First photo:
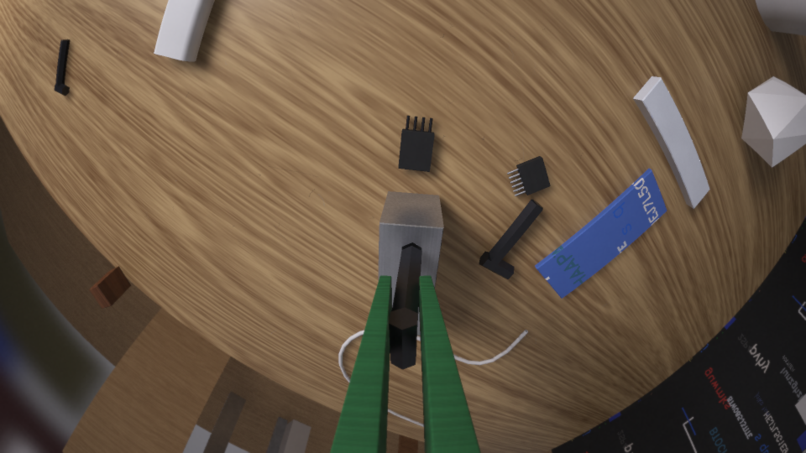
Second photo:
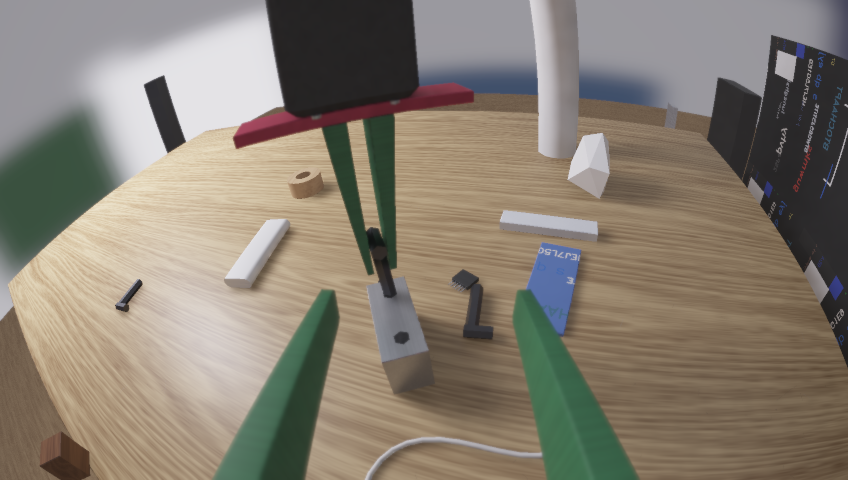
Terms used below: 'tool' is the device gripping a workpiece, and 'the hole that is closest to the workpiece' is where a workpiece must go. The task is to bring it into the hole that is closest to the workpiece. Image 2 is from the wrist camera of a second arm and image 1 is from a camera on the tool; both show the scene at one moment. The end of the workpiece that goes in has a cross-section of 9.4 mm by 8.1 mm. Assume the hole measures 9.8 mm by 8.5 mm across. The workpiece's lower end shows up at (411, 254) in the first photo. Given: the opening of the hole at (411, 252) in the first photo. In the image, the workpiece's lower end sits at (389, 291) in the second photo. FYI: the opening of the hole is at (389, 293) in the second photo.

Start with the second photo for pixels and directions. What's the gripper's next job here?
Roll the workpiece 4 degrees clockwise, as seen from its tail end. Then guide it straight in.
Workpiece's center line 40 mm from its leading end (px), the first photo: (404, 325)
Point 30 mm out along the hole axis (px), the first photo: (409, 300)
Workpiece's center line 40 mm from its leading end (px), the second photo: (374, 240)
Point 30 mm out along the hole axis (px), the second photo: (380, 256)
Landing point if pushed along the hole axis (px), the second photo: (389, 293)
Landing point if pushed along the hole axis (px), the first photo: (411, 252)
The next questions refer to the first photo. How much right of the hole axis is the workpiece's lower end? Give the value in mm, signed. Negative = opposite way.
0.0
